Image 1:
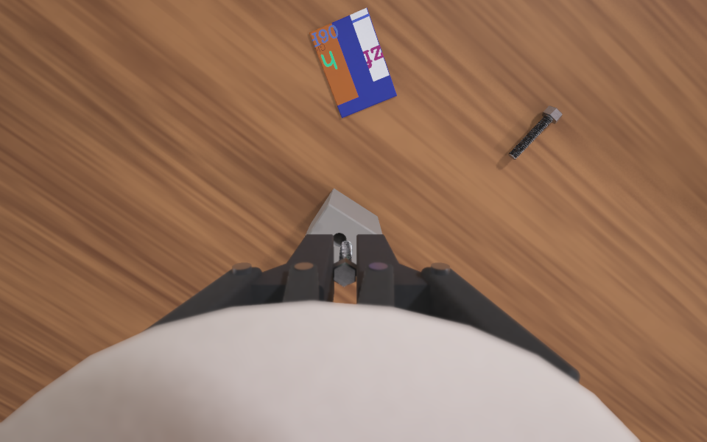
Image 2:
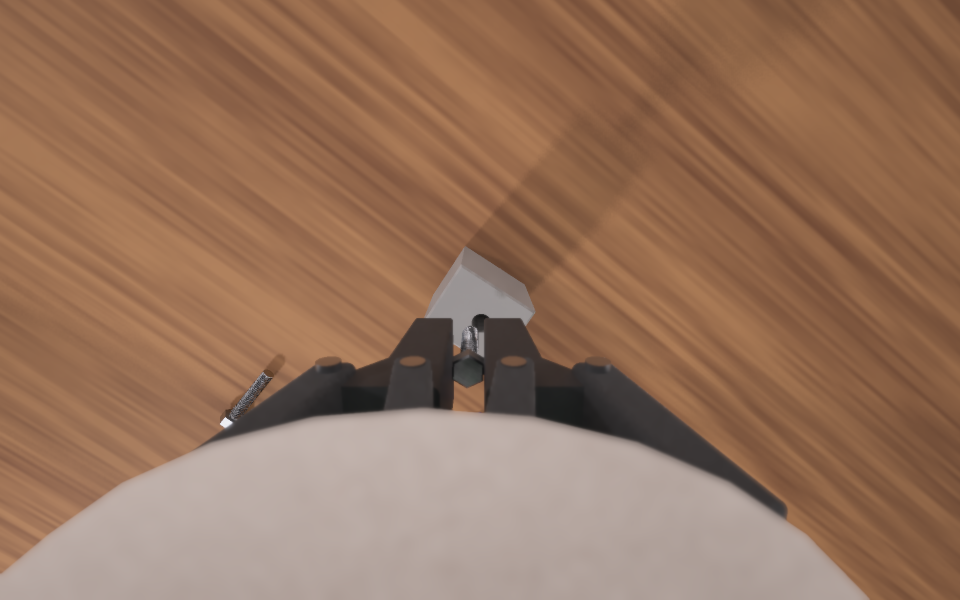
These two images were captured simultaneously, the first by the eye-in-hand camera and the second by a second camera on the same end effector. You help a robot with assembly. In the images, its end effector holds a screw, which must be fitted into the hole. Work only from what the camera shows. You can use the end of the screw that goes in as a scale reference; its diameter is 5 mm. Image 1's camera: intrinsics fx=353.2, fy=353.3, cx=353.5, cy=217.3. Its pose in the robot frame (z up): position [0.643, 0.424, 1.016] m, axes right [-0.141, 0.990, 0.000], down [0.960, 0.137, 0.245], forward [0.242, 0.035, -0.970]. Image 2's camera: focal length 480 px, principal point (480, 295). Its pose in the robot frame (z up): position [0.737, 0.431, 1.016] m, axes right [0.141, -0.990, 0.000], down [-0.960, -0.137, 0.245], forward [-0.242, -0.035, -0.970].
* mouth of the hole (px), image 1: (339, 239)
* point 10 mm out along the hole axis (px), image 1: (338, 247)
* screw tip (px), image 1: (346, 246)
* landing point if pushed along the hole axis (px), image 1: (346, 239)
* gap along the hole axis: 9 mm
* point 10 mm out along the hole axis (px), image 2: (481, 333)
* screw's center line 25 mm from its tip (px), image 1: (344, 269)
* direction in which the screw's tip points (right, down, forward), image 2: [0.00, -0.24, 0.97]
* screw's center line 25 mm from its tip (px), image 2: (468, 364)
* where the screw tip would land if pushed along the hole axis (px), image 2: (471, 323)
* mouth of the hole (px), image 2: (481, 323)
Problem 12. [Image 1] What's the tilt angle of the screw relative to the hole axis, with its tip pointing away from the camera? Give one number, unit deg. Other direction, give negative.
0
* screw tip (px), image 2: (470, 333)
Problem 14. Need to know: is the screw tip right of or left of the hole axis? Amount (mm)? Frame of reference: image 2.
left, 3 mm
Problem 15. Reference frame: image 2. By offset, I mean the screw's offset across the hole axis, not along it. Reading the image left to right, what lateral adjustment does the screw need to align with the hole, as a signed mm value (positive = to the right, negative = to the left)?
+3 mm
